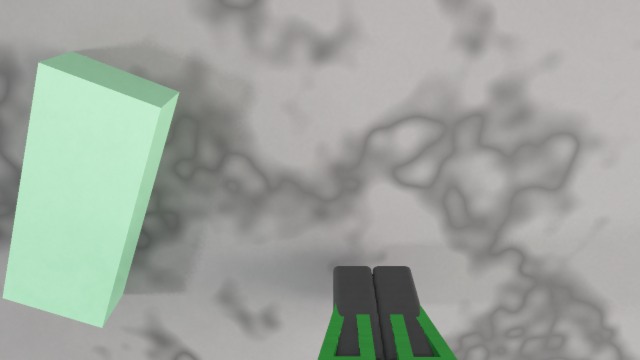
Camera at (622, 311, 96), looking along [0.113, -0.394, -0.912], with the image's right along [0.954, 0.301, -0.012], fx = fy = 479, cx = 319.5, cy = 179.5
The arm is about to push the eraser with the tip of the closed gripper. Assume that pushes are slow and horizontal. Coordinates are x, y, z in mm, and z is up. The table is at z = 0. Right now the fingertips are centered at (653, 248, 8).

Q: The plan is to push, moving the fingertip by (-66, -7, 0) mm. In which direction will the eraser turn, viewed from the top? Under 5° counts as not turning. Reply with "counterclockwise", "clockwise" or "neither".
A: clockwise

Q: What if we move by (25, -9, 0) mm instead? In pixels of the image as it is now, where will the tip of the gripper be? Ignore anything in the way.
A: (456, 351)
